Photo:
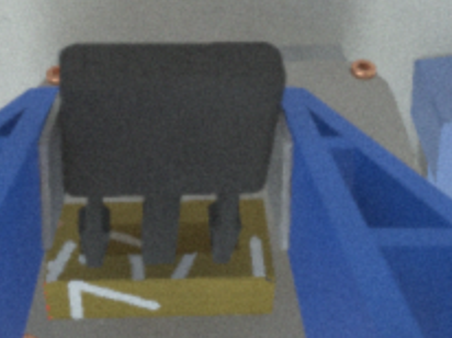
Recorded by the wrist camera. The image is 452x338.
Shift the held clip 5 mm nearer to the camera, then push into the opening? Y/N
No. That move goes the wrong way. Swing the held clip's tail end 4° to the left and 5° further from the camera, pivoting on its leading end. Twist it 3° clockwise, as seen from its tail end. Move the held clip 5 mm further from the camera. Then push it straight in.
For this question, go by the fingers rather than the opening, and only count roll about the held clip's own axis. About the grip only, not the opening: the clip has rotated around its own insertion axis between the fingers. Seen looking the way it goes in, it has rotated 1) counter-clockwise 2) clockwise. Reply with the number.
1
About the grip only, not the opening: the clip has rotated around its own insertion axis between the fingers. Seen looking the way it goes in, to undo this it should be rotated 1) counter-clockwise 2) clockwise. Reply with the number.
2
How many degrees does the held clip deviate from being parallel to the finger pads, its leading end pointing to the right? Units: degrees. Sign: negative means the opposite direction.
-4
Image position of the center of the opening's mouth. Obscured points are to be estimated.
(159, 238)
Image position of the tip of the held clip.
(157, 251)
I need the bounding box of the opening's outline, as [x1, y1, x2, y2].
[78, 220, 240, 256]
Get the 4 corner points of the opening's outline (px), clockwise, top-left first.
(80, 224), (236, 220), (240, 252), (78, 256)
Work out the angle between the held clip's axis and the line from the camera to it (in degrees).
35°
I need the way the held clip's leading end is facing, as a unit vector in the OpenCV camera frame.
[-0.06, 0.75, 0.66]
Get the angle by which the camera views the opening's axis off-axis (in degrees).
40°
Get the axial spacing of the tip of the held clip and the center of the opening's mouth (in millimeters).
3 mm
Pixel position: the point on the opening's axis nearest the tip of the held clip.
(158, 226)
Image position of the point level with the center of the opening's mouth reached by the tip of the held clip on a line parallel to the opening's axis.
(157, 262)
